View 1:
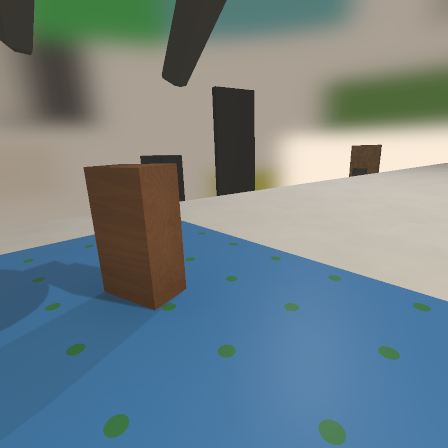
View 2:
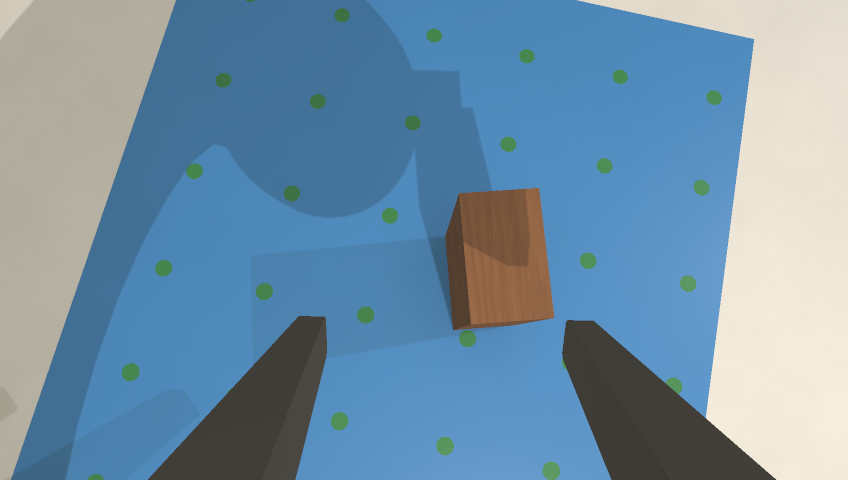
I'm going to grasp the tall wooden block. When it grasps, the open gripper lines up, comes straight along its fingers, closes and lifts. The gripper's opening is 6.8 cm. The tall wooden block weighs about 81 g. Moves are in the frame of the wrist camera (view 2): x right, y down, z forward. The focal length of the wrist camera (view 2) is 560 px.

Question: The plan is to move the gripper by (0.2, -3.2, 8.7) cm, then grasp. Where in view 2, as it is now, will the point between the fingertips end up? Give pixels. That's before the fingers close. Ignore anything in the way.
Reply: (442, 229)

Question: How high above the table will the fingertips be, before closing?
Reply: 5.2 cm

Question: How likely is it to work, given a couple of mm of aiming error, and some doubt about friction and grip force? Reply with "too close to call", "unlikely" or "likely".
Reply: unlikely
